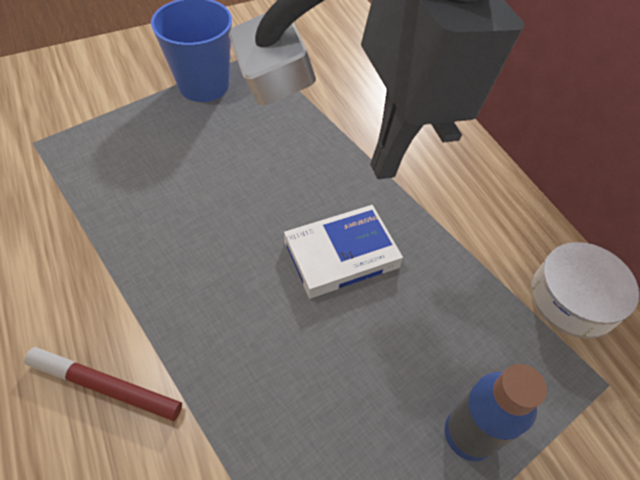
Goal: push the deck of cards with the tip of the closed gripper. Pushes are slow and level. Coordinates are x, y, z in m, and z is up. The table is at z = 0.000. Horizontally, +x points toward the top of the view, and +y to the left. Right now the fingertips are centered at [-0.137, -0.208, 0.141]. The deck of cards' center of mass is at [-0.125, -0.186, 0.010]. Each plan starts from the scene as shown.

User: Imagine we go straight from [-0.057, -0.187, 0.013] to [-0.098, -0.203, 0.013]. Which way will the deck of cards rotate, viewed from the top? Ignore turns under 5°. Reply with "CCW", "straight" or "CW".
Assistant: CW

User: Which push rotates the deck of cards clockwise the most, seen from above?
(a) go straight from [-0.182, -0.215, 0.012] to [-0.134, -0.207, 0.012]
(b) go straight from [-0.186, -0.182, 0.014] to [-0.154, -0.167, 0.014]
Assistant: (b)

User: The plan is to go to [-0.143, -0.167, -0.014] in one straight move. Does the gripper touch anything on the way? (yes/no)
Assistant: yes

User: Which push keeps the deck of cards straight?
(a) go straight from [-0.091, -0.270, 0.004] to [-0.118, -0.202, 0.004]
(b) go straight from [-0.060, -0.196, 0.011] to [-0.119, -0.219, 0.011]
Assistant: (a)

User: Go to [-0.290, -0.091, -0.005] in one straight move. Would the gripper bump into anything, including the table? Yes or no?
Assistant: Yes

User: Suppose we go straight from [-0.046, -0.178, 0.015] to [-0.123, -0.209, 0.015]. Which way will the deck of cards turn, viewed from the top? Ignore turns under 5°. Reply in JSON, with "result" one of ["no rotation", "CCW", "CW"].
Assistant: {"result": "CW"}
